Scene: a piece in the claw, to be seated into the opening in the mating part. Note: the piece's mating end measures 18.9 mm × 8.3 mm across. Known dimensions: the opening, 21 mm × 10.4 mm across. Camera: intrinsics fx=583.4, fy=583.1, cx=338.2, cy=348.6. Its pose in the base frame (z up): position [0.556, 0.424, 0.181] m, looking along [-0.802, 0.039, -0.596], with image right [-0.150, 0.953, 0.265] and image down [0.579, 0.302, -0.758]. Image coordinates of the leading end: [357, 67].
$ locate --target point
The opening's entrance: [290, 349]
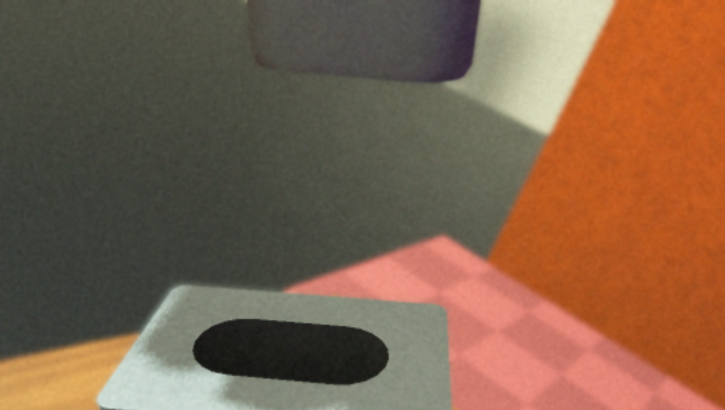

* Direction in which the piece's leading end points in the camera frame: [-0.01, 0.80, 0.59]
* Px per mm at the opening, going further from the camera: 5.6
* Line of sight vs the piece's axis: 79 deg

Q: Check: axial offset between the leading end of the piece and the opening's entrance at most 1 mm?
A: No
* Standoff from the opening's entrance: 27.0 mm
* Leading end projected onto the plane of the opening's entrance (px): [349, 332]
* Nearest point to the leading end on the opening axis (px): [278, 74]

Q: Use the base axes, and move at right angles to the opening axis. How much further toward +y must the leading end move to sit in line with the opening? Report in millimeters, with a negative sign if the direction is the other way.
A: -5.6

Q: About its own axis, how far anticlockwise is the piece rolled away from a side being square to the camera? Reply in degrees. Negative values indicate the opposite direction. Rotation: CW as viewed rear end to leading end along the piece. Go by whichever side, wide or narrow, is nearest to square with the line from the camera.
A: -19

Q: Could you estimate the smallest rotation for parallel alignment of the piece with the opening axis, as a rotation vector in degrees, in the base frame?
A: [0, 0, 0]

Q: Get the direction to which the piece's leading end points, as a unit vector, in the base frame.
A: [-0.01, 0.25, -0.97]

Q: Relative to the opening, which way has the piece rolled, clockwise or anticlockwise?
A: Clockwise

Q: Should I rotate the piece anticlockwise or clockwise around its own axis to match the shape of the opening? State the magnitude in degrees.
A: Anticlockwise, 13 deg

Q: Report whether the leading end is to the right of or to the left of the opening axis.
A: Right

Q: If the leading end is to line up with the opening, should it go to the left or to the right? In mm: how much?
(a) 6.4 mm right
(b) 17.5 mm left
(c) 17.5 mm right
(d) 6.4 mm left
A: d

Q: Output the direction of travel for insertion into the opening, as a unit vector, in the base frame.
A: [-0.01, 0.25, -0.97]

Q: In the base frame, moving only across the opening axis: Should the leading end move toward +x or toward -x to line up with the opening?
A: +x

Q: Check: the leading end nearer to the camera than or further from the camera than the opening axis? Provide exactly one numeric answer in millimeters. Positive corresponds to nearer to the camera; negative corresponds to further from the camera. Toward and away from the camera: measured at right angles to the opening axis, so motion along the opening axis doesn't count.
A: -3.0

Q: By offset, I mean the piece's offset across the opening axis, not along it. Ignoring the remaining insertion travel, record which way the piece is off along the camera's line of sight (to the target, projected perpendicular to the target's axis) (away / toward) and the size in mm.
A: Away, 3.0 mm
